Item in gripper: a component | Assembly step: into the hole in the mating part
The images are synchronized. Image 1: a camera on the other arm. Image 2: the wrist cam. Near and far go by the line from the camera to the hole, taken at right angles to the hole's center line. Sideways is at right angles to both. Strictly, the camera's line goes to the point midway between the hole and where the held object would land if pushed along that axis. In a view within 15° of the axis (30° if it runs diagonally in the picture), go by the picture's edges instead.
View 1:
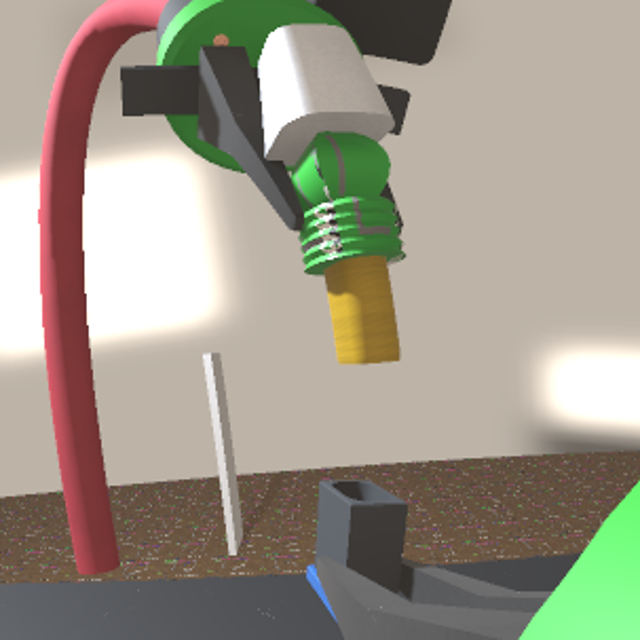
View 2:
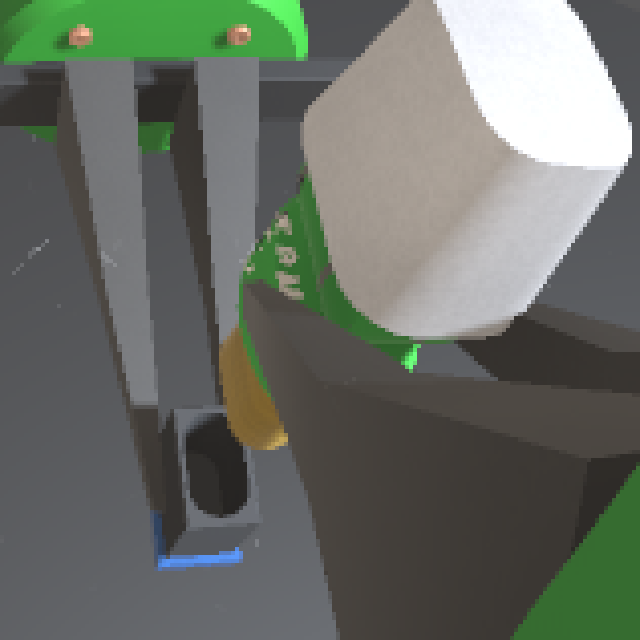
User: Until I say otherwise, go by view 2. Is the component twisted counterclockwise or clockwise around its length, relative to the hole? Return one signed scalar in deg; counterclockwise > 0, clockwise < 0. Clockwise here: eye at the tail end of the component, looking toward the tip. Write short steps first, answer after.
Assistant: Across its tip, its midline runs from [244, 336] to [262, 448]
Matched to the hole, that would run from [244, 336] to [262, 448]
So it's rolled about 0°
=> 0

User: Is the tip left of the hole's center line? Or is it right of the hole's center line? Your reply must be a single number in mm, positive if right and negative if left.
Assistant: -1.0

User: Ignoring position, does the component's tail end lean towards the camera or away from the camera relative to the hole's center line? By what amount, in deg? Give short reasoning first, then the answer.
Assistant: Tip at [253, 391]
50 mm back along its center line: [414, 210]
If it were straight, that would be at [357, 207]
The difference has a component of 29.2 px away from the camera
At about 7.17 px/mm, that's 29.2 / 7.17 = 4.1 mm
Its tail end leans asin(4.1 / 50) = 5° that way, so its tip points towards the camera
=> away, 5 degrees

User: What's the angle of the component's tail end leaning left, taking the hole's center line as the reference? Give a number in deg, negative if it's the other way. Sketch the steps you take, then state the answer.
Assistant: Tip at [253, 391]
50 mm back along its center line: [414, 210]
If it were straight, that would be at [357, 207]
The difference has a component of 51.9 px right
At about 9.14 px/mm, that's 51.9 / 9.14 = 5.7 mm
Its tail end leans asin(5.7 / 50) = 7° that way, so its tip points left
=> -7

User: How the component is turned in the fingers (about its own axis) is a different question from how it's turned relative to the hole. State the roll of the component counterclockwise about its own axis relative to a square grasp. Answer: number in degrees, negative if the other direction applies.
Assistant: 0
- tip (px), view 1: [368, 362]
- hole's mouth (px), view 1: [361, 490]
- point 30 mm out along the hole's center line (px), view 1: [365, 356]
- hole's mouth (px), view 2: [216, 464]
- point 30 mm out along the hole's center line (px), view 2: [257, 398]
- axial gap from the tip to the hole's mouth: 28.7 mm
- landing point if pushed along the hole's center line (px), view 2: [215, 455]
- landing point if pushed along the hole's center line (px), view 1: [363, 492]
